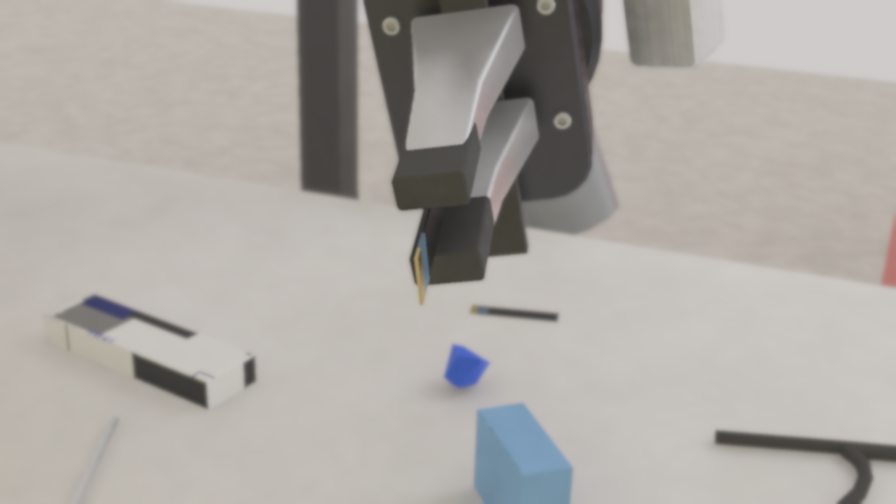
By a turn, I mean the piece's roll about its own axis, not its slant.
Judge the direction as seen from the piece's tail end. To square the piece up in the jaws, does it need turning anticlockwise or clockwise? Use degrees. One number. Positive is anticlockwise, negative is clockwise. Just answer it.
-6

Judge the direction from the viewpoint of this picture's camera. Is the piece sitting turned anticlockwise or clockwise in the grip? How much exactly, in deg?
6° clockwise
